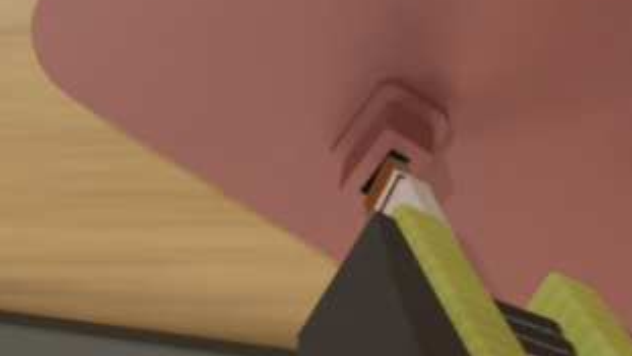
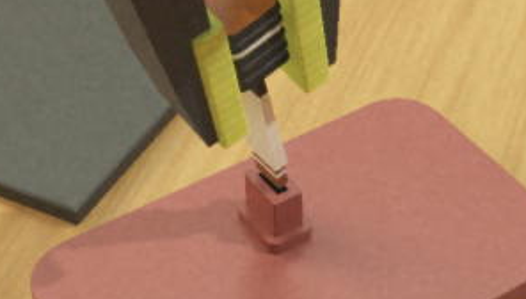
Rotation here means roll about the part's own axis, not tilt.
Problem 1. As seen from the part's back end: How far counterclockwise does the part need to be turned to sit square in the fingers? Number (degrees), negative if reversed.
-4

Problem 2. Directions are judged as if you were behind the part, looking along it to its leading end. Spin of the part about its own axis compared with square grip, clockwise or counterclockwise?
counterclockwise
